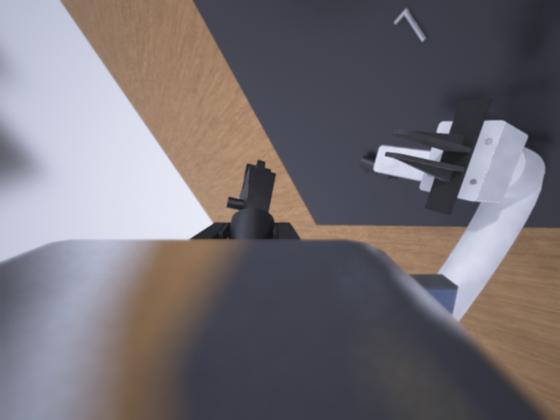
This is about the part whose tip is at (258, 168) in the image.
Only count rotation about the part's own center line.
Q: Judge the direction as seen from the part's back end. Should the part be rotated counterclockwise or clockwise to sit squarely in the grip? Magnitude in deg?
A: Counterclockwise, 20°
